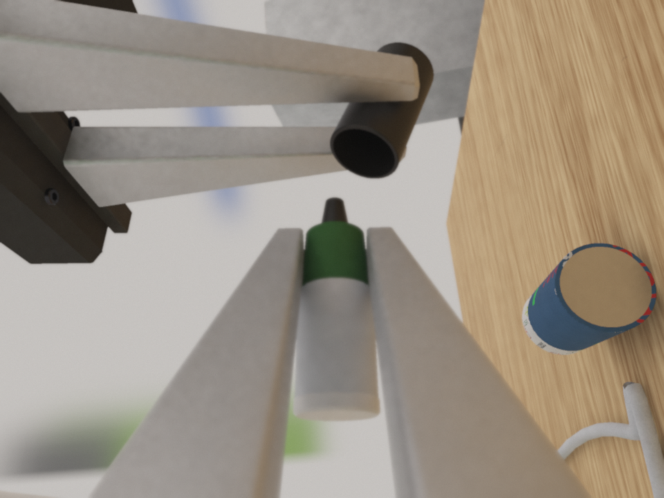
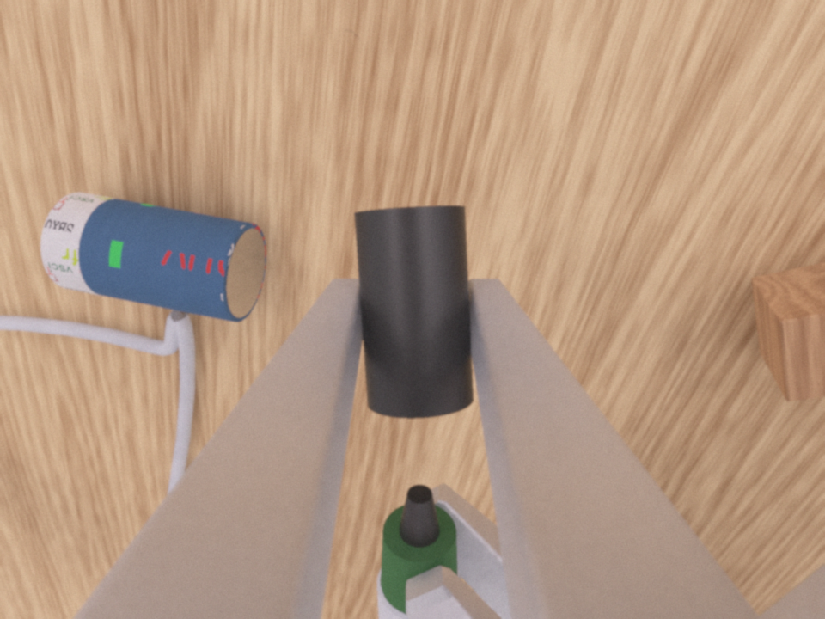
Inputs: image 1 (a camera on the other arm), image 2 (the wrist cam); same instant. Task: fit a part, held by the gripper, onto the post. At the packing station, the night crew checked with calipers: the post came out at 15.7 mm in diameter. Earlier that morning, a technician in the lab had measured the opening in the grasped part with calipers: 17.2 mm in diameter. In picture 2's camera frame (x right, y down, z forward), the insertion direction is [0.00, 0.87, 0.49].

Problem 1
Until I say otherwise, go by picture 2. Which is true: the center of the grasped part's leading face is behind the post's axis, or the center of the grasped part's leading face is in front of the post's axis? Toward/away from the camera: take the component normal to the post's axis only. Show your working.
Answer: Picture 2: leading end at (420, 402), post at (419, 493)
Picture 1: leading end at (363, 154), post at (334, 202)
Let g be the gap along the axis, d the offset away from picture 2's camera, and s the offset to the right in picture 2
s ≈ 0.1 mm
In picture 2 it looks 15.8 mm out along the axis: 0.69 g + 0.72 d = 15.8
In picture 1 it looks 7.7 mm across the axis (right is positive): 1.0 d - 0.01 s = 7.7
Solving: g = 14.9 mm, d = 7.7 mm
So: behind
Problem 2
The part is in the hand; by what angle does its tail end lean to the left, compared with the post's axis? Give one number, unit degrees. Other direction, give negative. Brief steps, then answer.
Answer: Leading end at (420, 402)
30 mm back along its center line: (411, 235)
If it were straight, that would be at (421, 248)
The difference has a component of 10.7 px to the left
At about 6.04 px/mm, that's 10.7 / 6.04 = 1.8 mm
Its tail end leans asin(1.8 / 30) = 3° that way, so its leading end points to the right
So: 3
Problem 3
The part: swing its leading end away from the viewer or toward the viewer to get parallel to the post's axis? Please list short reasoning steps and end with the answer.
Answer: If it were straight, the part would be seen about 52° from end-on
It's seen about 74° from end-on
Its tail end leans 74 - 52 = 22° away from the viewer, so its leading end points toward the viewer
So: away
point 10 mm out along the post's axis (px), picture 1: (334, 169)
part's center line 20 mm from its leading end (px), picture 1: (386, 104)
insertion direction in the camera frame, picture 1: [0.01, 0.89, -0.45]
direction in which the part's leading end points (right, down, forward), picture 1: [-0.36, 0.81, -0.46]
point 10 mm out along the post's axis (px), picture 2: (419, 452)
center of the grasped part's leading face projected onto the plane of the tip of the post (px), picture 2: (420, 463)
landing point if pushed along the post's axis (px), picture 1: (365, 201)
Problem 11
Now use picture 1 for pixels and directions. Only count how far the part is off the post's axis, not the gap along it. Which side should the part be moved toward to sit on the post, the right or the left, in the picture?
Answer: left
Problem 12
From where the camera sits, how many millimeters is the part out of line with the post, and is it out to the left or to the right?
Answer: 7.7 mm, to the right
